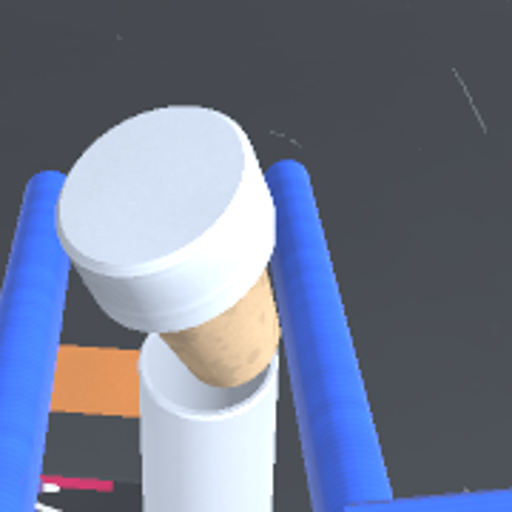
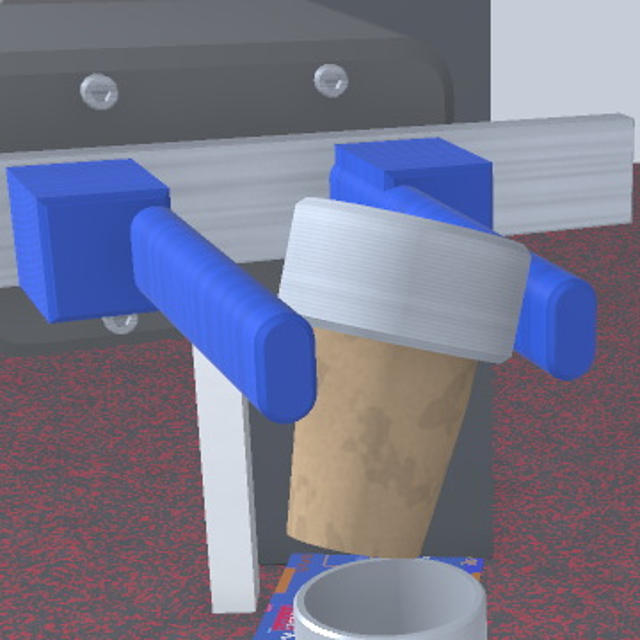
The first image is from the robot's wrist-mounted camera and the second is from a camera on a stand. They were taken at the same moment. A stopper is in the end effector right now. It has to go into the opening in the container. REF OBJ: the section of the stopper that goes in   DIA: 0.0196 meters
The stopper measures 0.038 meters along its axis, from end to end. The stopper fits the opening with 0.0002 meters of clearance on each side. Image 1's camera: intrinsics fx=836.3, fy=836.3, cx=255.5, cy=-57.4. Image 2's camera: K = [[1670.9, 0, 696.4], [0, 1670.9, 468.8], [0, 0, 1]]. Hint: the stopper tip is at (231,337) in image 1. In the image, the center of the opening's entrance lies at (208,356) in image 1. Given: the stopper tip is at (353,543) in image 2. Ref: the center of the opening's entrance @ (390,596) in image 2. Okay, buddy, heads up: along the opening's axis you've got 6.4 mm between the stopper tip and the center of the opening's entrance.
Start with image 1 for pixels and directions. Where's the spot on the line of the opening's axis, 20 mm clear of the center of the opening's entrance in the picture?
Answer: (209,257)
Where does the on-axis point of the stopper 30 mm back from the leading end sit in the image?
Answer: (171,217)
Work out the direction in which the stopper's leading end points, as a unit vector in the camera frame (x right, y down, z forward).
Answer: [0.26, 0.80, 0.54]
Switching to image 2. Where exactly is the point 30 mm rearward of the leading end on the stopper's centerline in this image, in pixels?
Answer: (403,291)
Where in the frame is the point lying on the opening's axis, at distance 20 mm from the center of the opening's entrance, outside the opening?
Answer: (385,438)
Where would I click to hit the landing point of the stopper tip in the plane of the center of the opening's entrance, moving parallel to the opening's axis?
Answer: (355,592)
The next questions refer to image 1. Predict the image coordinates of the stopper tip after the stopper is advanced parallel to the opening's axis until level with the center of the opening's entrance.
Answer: (230,368)
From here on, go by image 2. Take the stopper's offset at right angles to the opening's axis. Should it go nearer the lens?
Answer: Yes
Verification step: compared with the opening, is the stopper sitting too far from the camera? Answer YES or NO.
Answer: YES
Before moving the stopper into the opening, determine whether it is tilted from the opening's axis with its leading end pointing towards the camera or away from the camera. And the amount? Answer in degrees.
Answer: Towards, 16°
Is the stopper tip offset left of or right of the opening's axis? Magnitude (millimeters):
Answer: Left, 4.1 mm
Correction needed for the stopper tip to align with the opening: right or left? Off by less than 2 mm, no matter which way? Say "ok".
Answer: Right
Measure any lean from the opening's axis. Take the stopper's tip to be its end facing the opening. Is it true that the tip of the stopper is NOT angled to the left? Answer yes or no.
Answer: no
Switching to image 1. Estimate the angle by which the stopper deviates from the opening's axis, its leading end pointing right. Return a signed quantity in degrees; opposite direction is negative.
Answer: +17
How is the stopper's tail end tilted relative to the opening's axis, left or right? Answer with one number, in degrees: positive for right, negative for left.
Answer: -17
